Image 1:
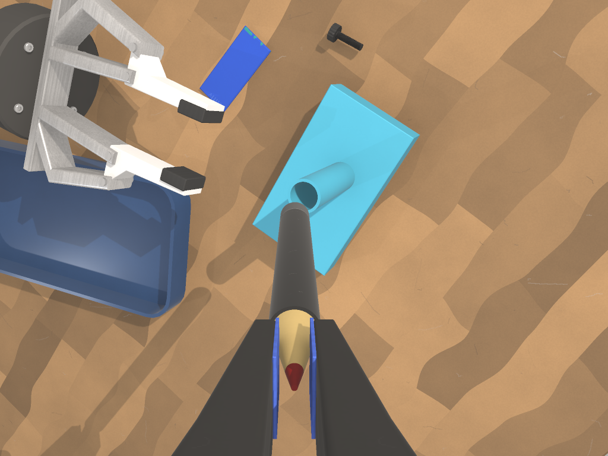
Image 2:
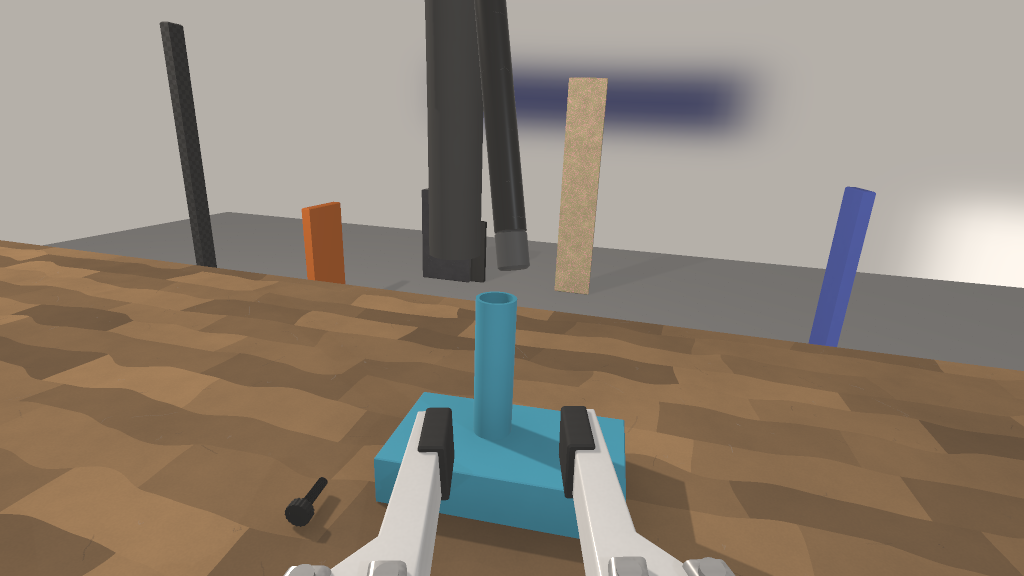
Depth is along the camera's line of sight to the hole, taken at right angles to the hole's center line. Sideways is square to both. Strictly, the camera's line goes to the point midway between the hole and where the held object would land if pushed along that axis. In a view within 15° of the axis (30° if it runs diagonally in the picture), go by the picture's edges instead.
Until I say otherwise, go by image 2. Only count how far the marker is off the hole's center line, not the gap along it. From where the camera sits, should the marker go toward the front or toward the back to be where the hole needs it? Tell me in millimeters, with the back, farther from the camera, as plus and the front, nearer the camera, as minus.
-2 mm
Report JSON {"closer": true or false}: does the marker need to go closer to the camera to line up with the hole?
{"closer": true}
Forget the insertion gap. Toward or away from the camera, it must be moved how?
Toward the camera
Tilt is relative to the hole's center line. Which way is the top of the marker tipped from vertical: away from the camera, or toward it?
away
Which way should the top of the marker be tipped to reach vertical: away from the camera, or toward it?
toward
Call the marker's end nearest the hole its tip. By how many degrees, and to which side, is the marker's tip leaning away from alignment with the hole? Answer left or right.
7 degrees, right
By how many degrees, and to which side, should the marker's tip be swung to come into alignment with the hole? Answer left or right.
7 degrees, left
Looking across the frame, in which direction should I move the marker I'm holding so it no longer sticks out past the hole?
To the left.
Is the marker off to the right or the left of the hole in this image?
The right
